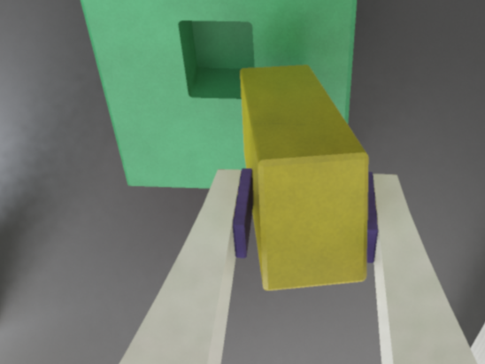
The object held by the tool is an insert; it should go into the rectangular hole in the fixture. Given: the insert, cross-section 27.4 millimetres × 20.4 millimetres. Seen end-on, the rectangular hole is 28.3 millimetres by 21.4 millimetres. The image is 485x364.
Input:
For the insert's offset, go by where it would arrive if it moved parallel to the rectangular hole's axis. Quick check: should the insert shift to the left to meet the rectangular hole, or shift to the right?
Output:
It should shift to the left.
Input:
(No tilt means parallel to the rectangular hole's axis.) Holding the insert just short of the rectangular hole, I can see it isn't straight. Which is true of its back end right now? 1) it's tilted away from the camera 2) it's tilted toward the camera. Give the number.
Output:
2
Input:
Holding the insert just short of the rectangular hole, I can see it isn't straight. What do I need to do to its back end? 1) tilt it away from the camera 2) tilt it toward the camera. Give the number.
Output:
1
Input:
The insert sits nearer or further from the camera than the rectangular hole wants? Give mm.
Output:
Further, 8.1 mm.
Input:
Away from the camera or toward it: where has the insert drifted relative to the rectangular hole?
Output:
Away from it
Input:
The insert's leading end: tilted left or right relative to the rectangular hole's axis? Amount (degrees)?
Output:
Left, 6 degrees
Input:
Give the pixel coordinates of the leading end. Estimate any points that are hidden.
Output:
(276, 110)
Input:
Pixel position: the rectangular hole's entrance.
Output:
(218, 61)
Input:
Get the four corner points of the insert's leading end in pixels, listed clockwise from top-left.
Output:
(243, 70), (306, 66), (307, 147), (247, 152)
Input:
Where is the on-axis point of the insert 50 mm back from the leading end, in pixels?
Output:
(301, 184)
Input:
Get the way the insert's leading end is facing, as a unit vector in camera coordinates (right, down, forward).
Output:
[-0.12, -0.27, 0.95]
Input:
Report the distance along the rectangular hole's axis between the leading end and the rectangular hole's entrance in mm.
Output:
8.0 mm
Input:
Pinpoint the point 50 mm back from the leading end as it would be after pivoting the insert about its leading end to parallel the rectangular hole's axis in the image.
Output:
(261, 250)
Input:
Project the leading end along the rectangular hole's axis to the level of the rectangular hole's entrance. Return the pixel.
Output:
(277, 93)
